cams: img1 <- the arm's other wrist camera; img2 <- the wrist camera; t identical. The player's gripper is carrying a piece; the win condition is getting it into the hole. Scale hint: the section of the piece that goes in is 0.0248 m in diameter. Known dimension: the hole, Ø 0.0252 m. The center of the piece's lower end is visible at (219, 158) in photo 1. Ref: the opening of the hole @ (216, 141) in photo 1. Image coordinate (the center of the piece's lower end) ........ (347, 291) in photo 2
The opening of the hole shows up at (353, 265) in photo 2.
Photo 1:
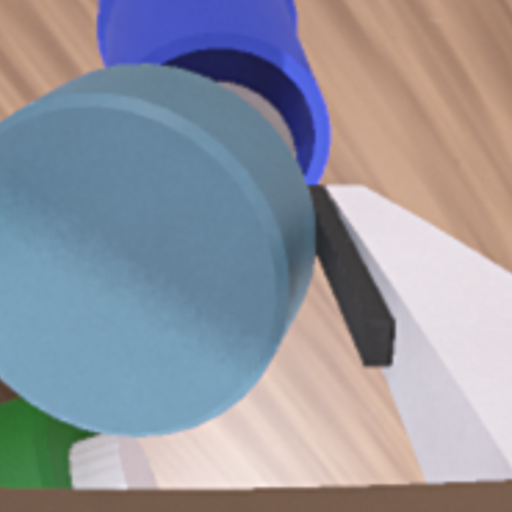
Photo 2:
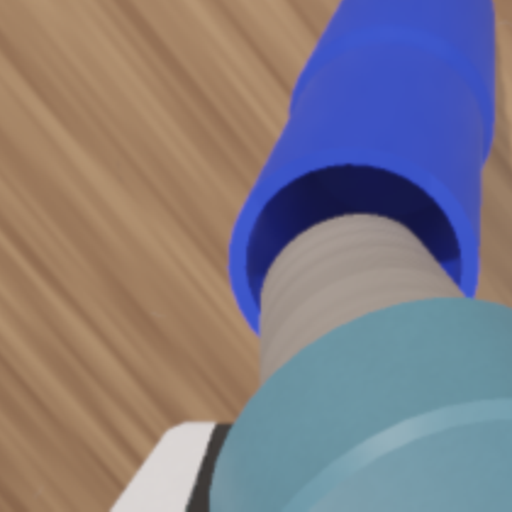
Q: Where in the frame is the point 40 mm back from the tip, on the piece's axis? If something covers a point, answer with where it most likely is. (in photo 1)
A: (105, 275)

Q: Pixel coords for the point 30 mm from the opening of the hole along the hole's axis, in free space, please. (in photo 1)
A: (234, 254)

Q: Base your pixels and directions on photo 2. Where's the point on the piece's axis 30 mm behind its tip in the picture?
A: (419, 495)

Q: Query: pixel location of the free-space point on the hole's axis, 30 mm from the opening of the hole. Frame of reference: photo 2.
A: (310, 430)

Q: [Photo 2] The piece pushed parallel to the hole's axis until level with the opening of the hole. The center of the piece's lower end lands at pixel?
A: (353, 267)

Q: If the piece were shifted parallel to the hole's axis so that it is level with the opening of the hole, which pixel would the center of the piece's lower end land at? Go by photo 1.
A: (216, 140)

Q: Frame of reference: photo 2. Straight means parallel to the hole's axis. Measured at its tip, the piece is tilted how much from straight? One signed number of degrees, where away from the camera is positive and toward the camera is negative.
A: -2°

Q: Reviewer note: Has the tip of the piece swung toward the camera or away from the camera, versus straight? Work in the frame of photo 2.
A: The tip has swung 2° toward the camera.

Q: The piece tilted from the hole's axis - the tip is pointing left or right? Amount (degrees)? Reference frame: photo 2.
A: Left, 20°

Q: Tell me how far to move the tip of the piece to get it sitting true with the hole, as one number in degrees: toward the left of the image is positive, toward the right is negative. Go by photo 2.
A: -20°
